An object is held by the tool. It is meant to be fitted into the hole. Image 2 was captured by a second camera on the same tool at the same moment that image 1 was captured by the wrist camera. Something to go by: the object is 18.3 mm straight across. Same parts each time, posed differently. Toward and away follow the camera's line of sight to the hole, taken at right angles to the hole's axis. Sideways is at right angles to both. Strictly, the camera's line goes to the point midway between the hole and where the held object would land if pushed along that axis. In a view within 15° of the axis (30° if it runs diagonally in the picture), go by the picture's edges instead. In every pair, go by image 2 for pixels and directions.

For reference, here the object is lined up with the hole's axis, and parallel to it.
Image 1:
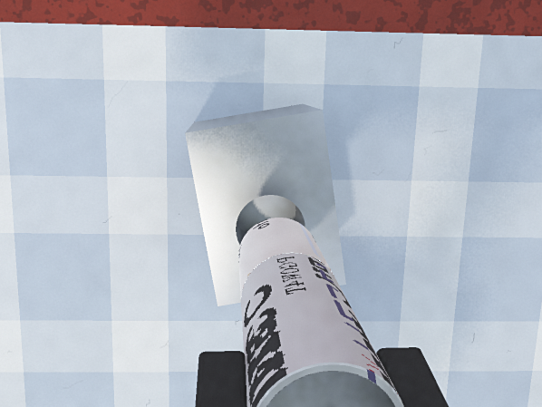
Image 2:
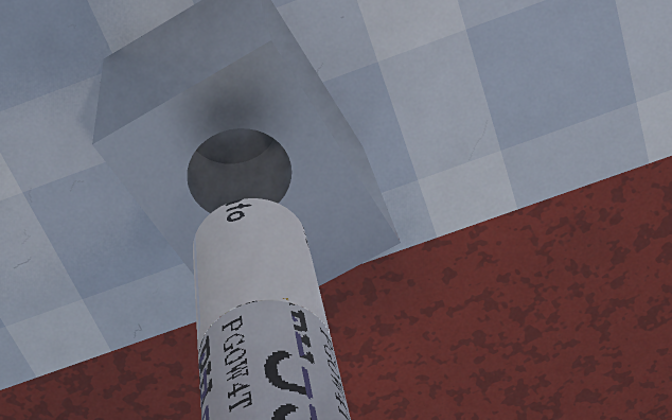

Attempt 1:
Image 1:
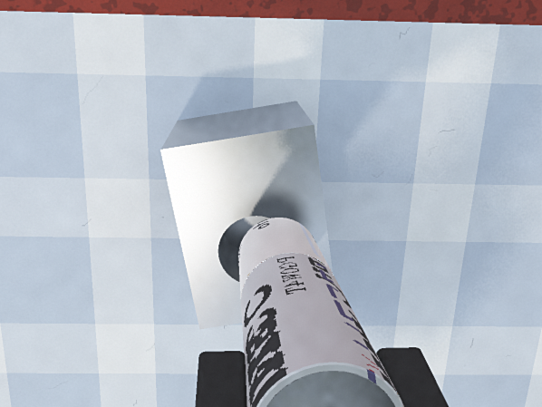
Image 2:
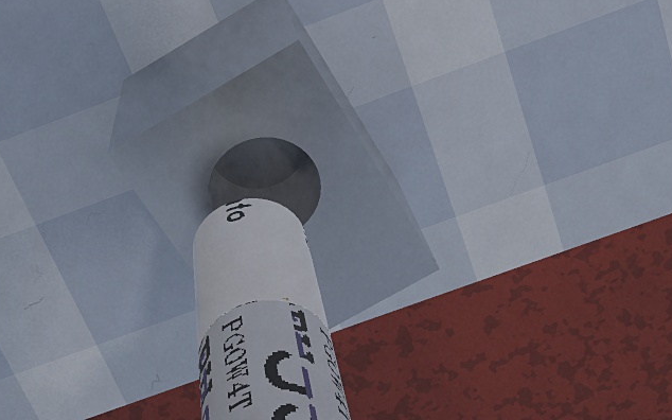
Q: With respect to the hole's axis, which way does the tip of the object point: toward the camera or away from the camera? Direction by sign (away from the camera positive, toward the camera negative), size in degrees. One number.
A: -6
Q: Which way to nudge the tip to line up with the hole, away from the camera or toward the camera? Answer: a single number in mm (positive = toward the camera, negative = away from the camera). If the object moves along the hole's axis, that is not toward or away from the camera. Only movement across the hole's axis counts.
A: 4.7
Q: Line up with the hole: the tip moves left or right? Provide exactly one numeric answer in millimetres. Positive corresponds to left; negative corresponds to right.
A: -3.7
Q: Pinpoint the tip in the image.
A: (249,246)
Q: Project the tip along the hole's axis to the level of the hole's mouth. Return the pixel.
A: (246,217)

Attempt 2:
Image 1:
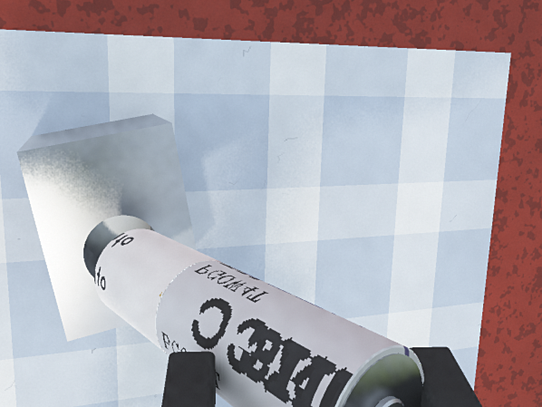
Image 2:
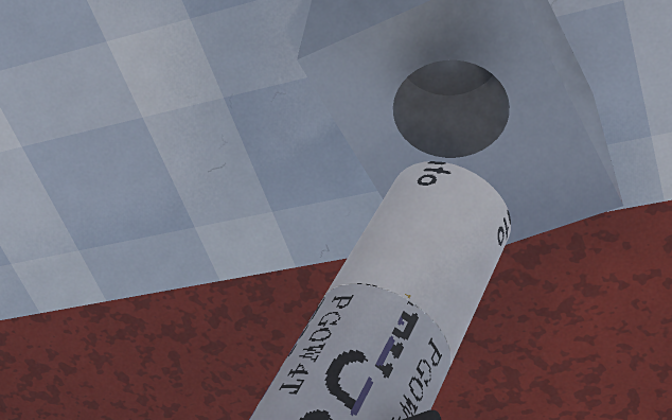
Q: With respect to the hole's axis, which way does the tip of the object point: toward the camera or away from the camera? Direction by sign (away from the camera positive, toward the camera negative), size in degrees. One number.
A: -5
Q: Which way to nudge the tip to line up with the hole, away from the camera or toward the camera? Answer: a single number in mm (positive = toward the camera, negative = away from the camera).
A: 3.2
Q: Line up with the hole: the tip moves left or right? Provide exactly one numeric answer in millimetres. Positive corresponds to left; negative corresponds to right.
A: -0.4
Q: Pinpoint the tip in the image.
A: (450,209)
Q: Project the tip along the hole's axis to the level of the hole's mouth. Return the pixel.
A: (448,126)

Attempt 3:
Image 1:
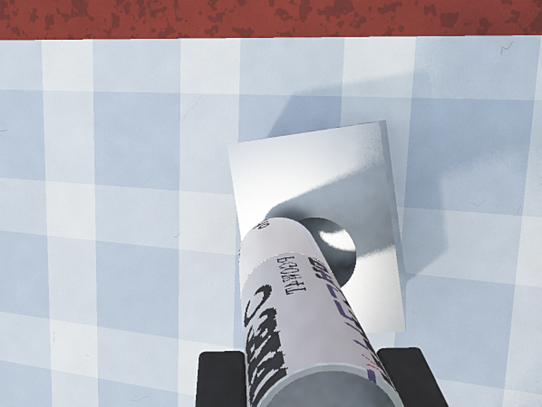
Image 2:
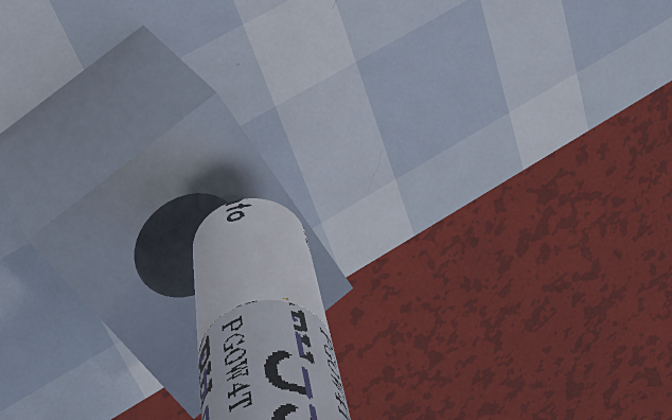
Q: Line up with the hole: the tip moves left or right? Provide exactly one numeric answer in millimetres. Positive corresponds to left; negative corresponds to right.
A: 7.6
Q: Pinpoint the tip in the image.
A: (249,246)
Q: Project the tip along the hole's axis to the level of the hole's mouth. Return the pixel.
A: (234,227)

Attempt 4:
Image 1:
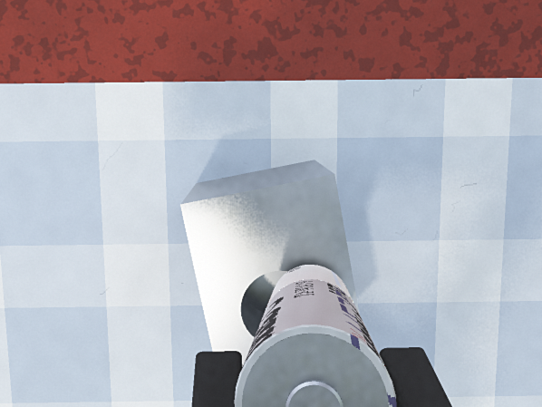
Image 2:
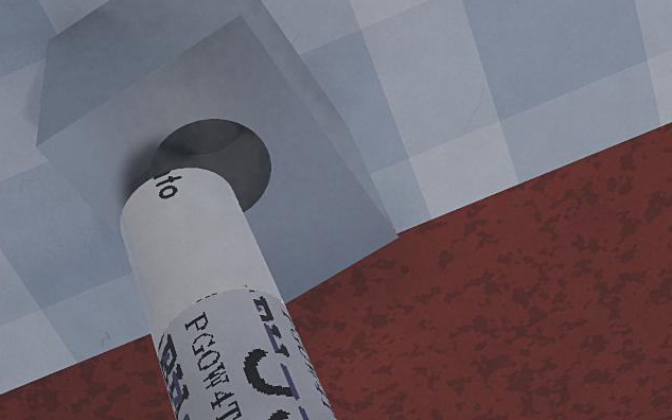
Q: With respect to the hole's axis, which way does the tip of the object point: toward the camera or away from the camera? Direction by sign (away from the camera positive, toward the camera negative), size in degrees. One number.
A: -8
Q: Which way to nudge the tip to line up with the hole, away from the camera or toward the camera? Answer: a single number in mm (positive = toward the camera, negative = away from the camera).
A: 4.3
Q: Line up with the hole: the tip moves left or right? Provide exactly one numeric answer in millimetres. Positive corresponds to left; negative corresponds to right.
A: -5.9
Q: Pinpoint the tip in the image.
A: (178,213)
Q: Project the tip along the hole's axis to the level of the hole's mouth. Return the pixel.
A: (176,201)
